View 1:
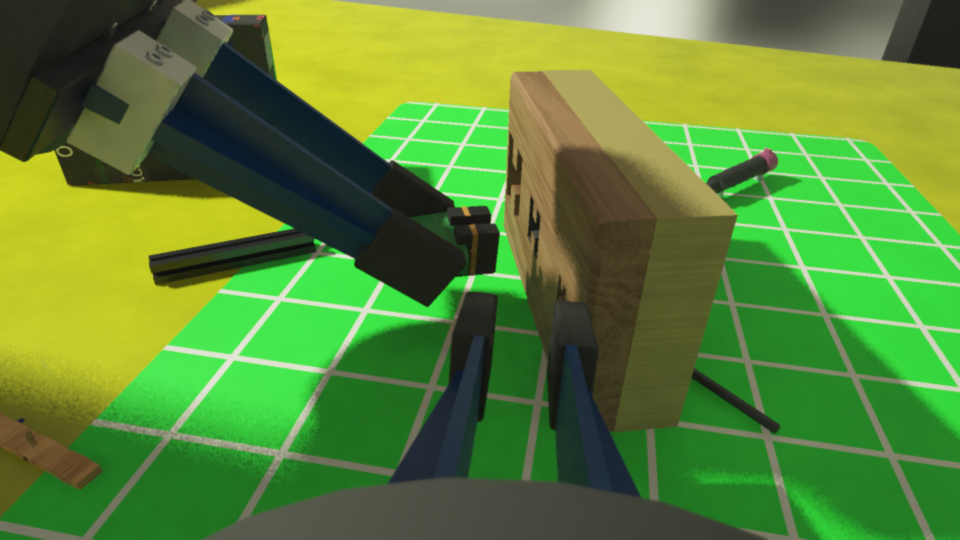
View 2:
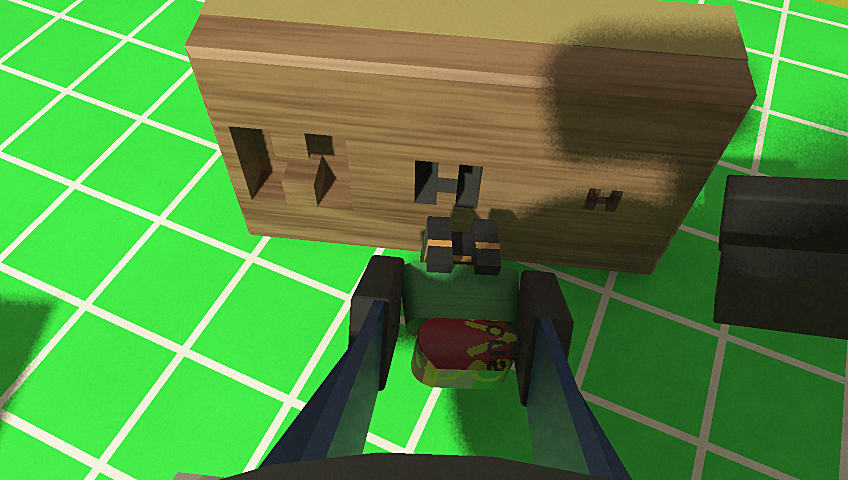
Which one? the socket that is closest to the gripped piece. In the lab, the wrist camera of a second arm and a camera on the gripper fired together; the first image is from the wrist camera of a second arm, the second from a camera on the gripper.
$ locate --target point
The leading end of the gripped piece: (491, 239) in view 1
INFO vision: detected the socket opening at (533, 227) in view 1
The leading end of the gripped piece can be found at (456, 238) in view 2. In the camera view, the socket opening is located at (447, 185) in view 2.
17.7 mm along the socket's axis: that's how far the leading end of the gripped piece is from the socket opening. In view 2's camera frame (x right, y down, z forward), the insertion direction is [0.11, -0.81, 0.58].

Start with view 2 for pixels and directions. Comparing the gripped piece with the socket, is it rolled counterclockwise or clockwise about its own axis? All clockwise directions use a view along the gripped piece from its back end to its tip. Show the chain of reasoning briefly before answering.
Across its tip, its midline runs from (425, 236) to (487, 239)
Matched to the socket, that would run from (424, 238) to (488, 238)
So it's rolled about 5° clockwise
Answer: clockwise
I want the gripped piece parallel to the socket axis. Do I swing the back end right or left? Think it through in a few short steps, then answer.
Tip at (456, 238)
30 mm back along its center line: (462, 328)
If it were straight, that would be at (448, 329)
The difference has a component of 13.9 px right
At about 3.8 px/mm, that's 13.9 / 3.8 = 3.7 mm
Its back end leans asin(3.7 / 30) = 7° that way, so its tip points left
Answer: left
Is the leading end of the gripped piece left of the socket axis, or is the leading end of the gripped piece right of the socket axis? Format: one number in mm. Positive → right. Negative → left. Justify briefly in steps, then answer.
Tip at (456, 238), socket at (447, 185)
Gap along the axis ≈ 17.7 mm
Pushed straight in, it lands at (460, 191)
Its miss has a component of 14.2 px right
Scale that way ≈ 3.27 px/mm
Offset = 14.2 / 3.27 = 4.3 mm
Answer: +4.3
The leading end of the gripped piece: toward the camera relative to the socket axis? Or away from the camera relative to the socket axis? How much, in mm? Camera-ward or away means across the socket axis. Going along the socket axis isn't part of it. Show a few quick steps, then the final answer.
View 2: tip at (456, 238), socket at (447, 185)
View 1: tip at (491, 239), socket at (533, 227)
Let g be the gap along the axis, d the offset away from view 2's camera, and s the offset to the right in view 2
s ≈ 4.3 mm
In view 2 it looks 14.8 mm out along the axis: 0.76 g + 0.65 d - 0.01 s = 14.8
In view 1 it looks 4.0 mm across the axis (down is positive): 0.87 d + 0.49 s = 4.0
Solving: g = 17.7 mm, d = 2.2 mm
Answer: away, 2.2 mm
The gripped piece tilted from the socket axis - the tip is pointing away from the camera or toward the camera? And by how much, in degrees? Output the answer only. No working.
away, 2°
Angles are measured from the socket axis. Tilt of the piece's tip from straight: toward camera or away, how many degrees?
Away, 2°
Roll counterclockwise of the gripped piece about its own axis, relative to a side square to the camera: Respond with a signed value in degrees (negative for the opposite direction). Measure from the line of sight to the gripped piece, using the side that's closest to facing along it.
-11
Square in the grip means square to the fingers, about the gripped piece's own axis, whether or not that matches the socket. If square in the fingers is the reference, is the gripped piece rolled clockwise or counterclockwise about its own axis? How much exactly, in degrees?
clockwise, 5°
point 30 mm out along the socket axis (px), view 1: (459, 230)
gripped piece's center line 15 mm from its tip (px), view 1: (454, 242)
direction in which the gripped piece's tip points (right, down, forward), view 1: [0.96, -0.09, 0.25]
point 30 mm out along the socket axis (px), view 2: (438, 267)
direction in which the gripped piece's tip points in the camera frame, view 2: [-0.02, -0.80, 0.60]
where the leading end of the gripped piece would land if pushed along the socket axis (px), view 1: (535, 237)
